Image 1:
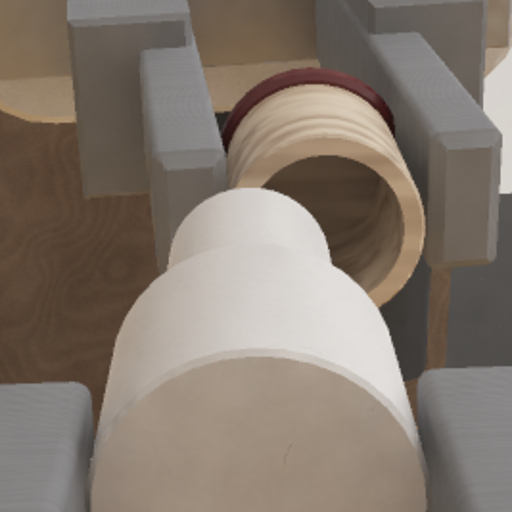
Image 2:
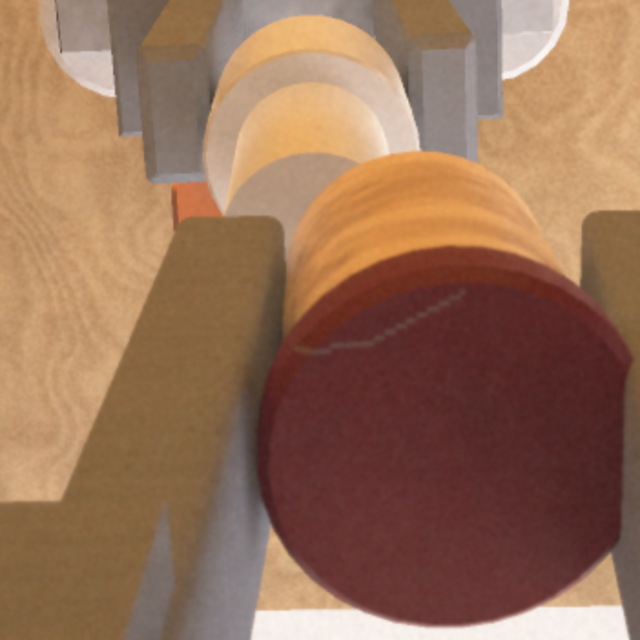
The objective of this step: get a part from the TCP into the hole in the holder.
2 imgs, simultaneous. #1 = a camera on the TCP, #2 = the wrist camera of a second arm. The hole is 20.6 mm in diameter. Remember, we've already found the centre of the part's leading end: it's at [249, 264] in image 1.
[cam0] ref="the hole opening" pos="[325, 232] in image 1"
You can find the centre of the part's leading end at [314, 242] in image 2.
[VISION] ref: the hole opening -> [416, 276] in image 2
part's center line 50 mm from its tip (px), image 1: [256, 455]
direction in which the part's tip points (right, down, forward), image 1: [0.00, -0.35, 0.94]
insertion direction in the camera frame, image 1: [0.00, -0.35, 0.94]
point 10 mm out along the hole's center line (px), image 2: [408, 242]
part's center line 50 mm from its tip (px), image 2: [311, 124]
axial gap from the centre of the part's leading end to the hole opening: 9.9 mm
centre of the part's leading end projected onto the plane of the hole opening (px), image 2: [315, 276]
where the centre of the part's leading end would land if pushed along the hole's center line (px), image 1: [248, 239]
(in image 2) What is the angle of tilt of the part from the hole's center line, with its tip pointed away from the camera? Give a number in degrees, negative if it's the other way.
0
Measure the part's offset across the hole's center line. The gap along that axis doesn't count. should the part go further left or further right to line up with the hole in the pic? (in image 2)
further right
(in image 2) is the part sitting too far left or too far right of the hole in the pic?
too far left
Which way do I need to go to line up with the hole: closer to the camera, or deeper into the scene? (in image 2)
Deeper into the scene.
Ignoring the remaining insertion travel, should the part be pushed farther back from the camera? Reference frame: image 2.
Yes.
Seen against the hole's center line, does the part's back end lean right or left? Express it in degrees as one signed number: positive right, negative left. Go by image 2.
0
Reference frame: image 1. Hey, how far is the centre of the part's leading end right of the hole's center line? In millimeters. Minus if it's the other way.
-10.0
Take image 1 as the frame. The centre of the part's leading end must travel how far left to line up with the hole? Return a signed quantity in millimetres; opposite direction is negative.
-10.0
